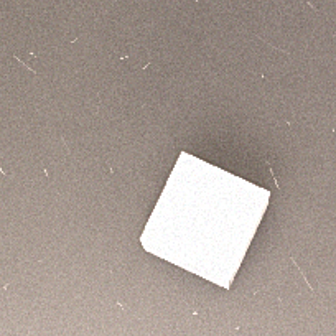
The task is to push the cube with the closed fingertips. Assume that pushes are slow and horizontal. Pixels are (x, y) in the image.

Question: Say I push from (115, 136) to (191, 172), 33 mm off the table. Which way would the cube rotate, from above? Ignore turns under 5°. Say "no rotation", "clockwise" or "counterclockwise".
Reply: clockwise

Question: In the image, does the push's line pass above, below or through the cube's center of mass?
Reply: Above it

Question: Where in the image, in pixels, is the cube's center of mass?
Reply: (205, 221)
